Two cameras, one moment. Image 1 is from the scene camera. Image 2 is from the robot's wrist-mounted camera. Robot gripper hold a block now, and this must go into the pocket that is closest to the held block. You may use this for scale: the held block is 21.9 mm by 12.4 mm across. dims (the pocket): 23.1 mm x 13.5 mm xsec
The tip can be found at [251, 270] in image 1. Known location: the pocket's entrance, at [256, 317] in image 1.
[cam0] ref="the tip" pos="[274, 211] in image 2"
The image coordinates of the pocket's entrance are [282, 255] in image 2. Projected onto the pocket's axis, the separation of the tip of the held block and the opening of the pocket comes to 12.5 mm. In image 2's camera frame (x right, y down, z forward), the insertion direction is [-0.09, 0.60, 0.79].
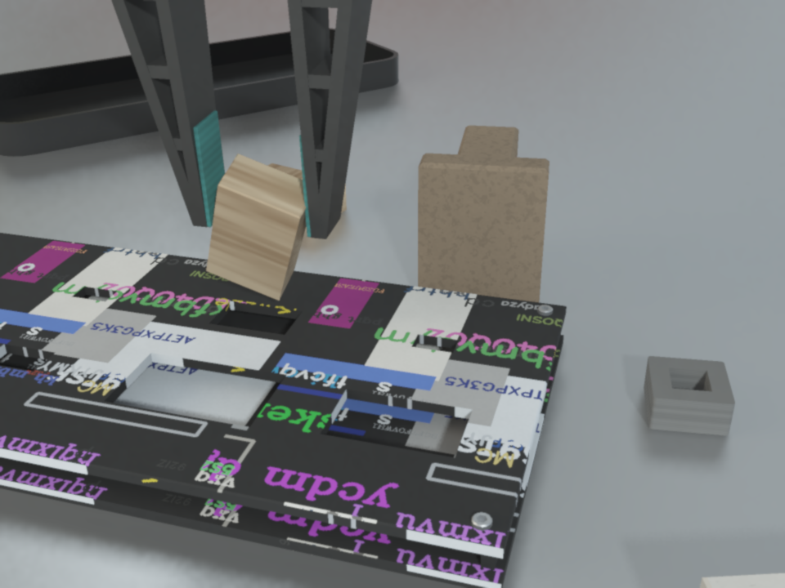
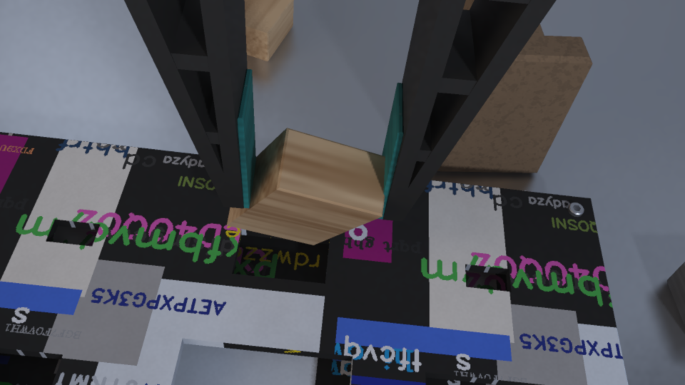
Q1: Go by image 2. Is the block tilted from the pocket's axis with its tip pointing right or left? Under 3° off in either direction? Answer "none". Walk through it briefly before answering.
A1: Tip at [274, 211]
30 mm back along its center line: [321, 181]
If it were straight, that would be at [275, 125]
The difference has a component of 46.6 px right
At about 4.93 px/mm, that's 46.6 / 4.93 = 9.5 mm
Its tail end leans asin(9.5 / 30) = 18° that way, so its tip points left
=> Left
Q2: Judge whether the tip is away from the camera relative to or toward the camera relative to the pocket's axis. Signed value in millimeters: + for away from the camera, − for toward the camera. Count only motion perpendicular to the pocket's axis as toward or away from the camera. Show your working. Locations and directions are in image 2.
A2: Image 2: tip at [274, 211], pocket at [282, 255]
Image 1: tip at [251, 270], pocket at [256, 317]
Let g be the gap along the axis, d the offset away from image 2's camera, and s the offset to the right in image 2
s ≈ -1.9 mm
In image 2 it looks 10.7 mm out along the axis: 0.53 g + 0.85 d + 0.01 s = 10.7
In image 1 it looks 13.4 mm out along the axis: 0.87 g + 0.47 d - 0.17 s = 13.4
Solving: g = 12.4 mm, d = 4.9 mm
=> 4.9
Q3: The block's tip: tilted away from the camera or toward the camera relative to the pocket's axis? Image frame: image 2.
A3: Away
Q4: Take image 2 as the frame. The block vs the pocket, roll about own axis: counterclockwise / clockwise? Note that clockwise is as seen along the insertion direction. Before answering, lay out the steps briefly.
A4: Across its tip, its midline runs from [270, 235] to [279, 187]
Matched to the pocket, that would run from [269, 235] to [279, 187]
So it's rolled about 2° counterclockwise
=> Counterclockwise
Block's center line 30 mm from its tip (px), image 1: [264, 203]
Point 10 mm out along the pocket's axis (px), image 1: [253, 286]
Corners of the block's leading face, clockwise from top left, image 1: [224, 240], [294, 269], [278, 301], [206, 271]
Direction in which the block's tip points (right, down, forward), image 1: [-0.24, 0.57, 0.79]
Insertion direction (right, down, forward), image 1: [0.01, 0.88, 0.48]
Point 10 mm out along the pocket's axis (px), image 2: [282, 233]
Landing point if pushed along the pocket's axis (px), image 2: [274, 239]
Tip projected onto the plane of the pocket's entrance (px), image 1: [254, 308]
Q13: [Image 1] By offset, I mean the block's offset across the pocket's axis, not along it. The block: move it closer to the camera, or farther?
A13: Closer
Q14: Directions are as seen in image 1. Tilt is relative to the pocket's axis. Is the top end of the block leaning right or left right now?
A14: Right
